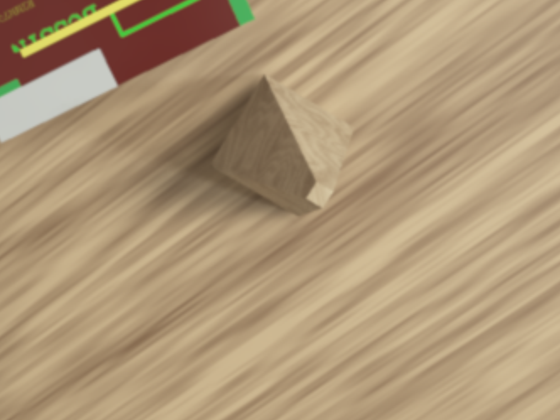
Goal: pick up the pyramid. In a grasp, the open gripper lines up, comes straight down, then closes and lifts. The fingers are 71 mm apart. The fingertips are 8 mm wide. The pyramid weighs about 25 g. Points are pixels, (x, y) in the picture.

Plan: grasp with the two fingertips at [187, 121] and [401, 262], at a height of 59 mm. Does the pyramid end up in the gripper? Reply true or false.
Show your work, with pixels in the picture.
Way in: clear.
The fingers overlap it by 24 mm from their tips.
Width at the pads: 13 mm
Once gripped, the pads press on it about 10° from head-on.
Weight: about 25 g
Center of mass: [290, 157], 4 mm horizontally from the middle of where it's gripped
The pads can hold that.
Answer: true
